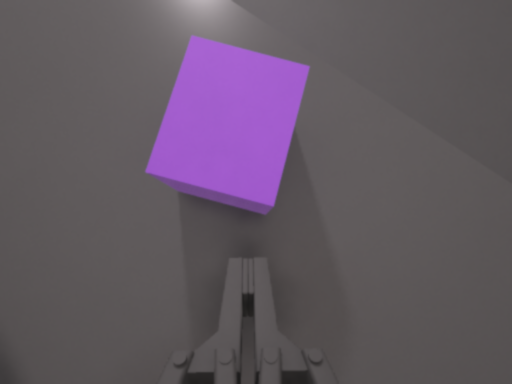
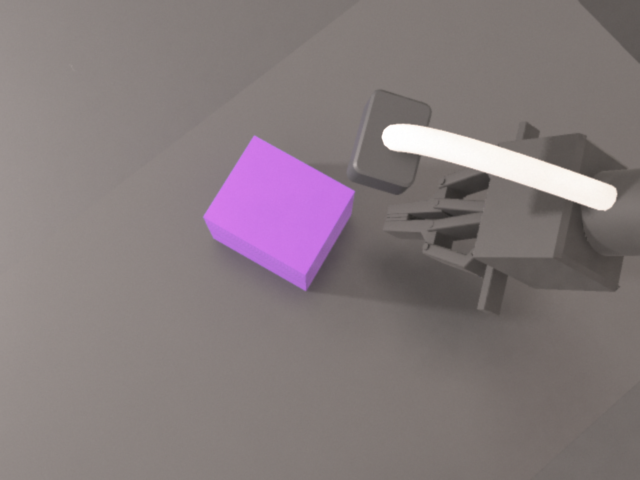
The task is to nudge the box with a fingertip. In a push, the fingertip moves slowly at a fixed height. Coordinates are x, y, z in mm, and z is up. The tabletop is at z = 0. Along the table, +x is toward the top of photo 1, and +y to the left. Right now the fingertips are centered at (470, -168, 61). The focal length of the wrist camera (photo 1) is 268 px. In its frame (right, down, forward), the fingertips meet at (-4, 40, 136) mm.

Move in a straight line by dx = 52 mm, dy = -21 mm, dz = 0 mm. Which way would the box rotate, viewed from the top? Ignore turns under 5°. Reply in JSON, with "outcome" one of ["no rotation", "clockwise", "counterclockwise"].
{"outcome": "counterclockwise"}

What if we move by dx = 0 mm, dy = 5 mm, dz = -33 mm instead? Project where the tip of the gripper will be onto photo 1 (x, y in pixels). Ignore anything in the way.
(240, 262)

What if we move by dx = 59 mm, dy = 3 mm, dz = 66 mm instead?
(239, 96)

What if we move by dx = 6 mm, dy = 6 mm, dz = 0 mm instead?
(235, 258)

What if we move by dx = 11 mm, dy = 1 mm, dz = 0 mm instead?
(245, 247)

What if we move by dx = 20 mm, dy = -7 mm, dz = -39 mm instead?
(258, 231)

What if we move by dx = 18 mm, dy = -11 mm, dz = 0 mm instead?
(269, 234)

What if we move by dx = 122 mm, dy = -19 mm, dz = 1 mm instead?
(281, 49)

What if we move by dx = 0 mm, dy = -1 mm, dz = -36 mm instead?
(249, 261)
